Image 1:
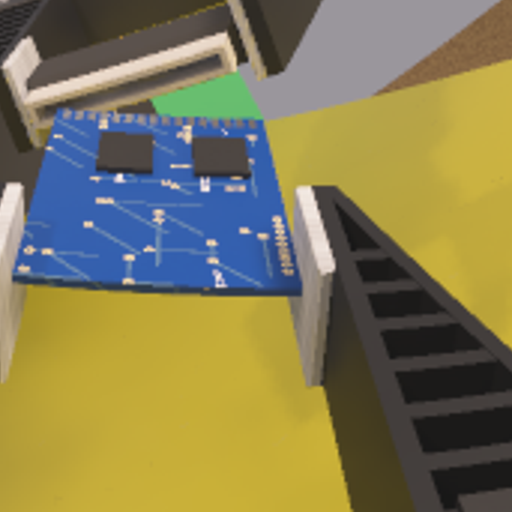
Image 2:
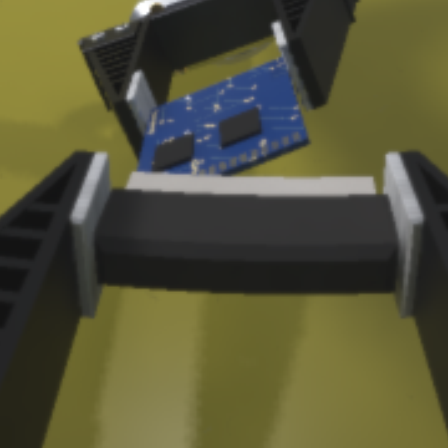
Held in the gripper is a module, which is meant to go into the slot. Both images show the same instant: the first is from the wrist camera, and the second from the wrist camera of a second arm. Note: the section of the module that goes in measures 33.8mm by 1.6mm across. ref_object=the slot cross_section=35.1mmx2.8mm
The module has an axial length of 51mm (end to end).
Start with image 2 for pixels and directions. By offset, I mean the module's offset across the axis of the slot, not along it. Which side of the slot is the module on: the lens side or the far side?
the far side
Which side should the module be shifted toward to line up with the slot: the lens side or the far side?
the lens side
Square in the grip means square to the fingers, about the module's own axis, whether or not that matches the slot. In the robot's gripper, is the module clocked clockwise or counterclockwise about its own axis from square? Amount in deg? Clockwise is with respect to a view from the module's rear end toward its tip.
Clockwise, 3°
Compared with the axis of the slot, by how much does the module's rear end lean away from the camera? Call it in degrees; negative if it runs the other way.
5
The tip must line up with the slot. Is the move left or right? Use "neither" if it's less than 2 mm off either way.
Right
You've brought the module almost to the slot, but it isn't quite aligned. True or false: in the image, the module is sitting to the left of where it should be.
True
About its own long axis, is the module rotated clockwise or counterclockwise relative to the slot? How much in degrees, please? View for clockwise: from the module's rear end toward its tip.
Clockwise, 23°
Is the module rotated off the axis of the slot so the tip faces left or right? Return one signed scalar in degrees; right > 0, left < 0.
4
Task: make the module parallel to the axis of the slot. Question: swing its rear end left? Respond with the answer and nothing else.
No
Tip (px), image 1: (160, 119)
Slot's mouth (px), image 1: (127, 89)
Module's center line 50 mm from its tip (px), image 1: (157, 283)
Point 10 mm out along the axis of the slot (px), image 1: (118, 109)
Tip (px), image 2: (219, 176)
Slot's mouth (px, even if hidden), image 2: (251, 191)
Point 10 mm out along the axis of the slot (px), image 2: (254, 162)
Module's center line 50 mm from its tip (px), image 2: (218, 88)
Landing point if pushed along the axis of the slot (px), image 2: (213, 208)
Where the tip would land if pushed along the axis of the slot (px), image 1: (166, 97)
